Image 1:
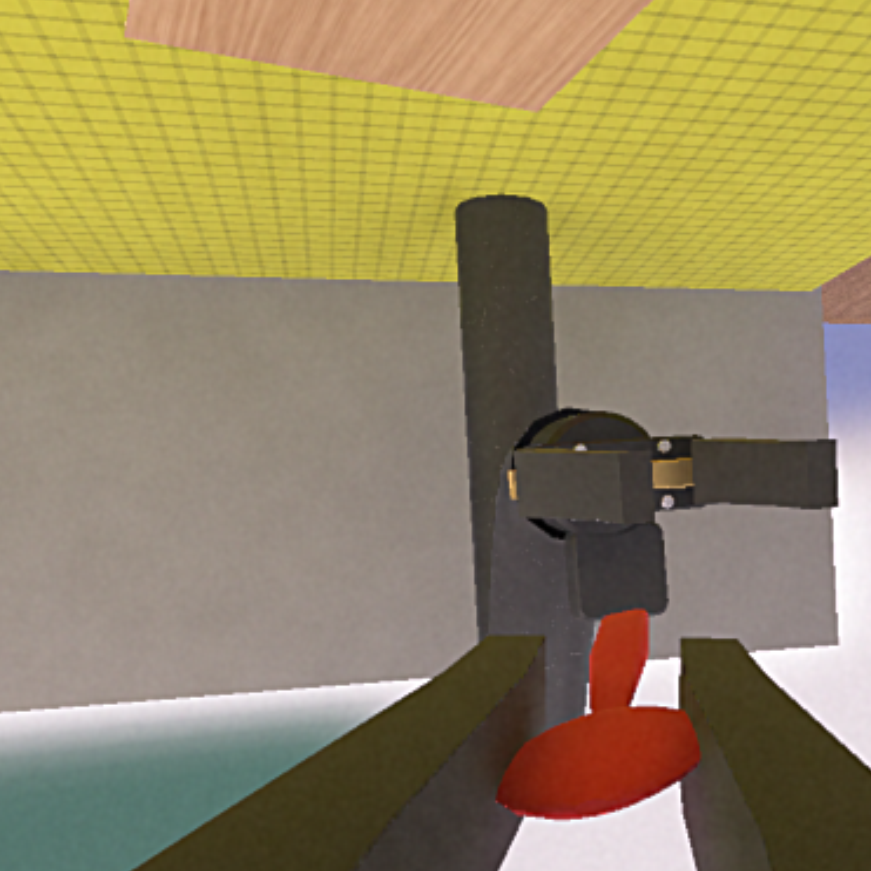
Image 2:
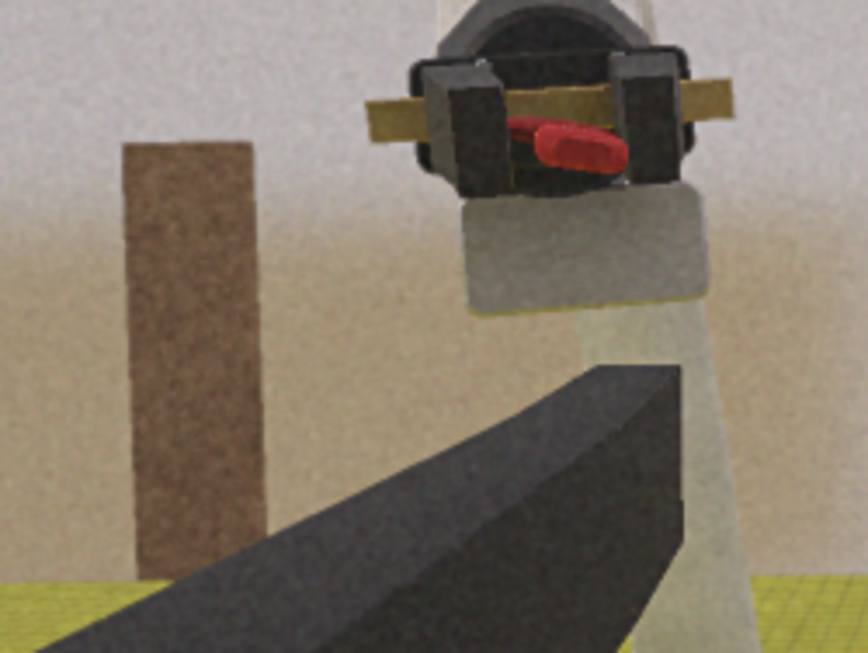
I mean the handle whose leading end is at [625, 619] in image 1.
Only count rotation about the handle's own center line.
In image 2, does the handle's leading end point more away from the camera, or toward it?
toward
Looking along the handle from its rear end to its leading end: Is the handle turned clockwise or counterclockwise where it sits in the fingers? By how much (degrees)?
counterclockwise, 12.7°
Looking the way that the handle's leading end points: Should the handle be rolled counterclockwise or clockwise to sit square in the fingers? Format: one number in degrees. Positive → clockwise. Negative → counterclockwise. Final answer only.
12.7
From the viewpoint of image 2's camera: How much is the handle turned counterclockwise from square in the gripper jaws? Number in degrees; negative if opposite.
-12.7
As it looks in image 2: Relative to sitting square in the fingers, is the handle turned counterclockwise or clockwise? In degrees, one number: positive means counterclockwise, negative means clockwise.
-12.7
